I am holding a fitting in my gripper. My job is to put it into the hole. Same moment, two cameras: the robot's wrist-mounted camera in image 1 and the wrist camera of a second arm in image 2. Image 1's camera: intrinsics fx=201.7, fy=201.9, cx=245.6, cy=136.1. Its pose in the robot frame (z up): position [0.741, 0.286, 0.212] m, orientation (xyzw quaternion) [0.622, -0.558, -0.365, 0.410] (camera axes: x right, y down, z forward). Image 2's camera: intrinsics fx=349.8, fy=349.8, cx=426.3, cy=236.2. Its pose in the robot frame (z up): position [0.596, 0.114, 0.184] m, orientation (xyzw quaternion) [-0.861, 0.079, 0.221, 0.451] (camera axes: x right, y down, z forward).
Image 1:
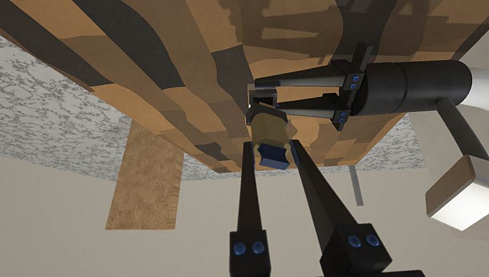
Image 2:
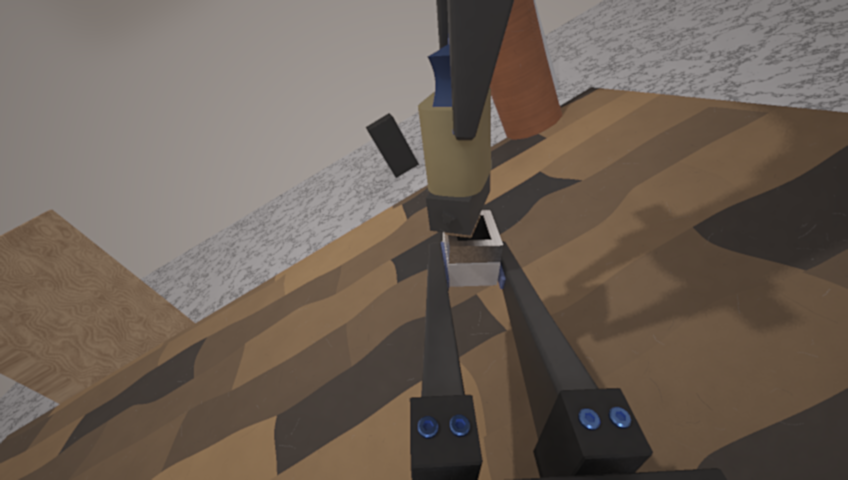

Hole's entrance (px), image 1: (262, 103)
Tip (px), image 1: (264, 108)
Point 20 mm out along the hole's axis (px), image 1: (265, 114)
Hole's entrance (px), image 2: (471, 227)
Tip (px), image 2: (463, 225)
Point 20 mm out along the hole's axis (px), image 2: (474, 188)
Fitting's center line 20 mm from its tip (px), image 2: (460, 186)
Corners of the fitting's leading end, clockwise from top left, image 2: (456, 214), (479, 217), (470, 237), (446, 234)
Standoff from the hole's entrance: 2 mm
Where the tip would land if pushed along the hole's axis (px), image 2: (463, 229)
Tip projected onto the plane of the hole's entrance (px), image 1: (264, 107)

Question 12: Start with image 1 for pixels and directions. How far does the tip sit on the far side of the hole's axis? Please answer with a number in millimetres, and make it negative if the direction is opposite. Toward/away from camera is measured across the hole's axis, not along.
4

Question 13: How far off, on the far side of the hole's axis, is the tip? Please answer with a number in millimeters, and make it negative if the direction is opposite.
4

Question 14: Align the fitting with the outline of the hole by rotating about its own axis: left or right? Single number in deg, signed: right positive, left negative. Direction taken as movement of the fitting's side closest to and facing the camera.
-23

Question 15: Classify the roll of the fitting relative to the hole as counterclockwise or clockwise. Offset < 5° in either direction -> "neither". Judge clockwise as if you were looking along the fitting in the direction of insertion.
Clockwise

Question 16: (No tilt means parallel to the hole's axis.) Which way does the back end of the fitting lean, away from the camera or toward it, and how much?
Away from the camera, 6 degrees.

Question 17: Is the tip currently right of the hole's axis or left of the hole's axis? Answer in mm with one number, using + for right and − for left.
1

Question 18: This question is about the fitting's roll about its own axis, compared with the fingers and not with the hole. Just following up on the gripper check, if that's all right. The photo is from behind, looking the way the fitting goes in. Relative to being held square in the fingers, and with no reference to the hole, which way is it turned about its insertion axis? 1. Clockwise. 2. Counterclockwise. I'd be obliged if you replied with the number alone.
1

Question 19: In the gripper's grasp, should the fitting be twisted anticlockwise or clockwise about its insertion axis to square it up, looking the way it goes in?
Anticlockwise

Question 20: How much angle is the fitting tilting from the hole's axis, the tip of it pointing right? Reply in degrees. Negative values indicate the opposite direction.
2

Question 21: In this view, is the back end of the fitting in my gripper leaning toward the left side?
Yes

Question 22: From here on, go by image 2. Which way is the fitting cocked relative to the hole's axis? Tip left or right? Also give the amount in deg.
6° right

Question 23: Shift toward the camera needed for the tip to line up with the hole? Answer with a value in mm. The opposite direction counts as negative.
-2

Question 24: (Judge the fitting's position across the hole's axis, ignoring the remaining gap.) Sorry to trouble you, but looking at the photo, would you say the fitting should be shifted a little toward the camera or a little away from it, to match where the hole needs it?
away
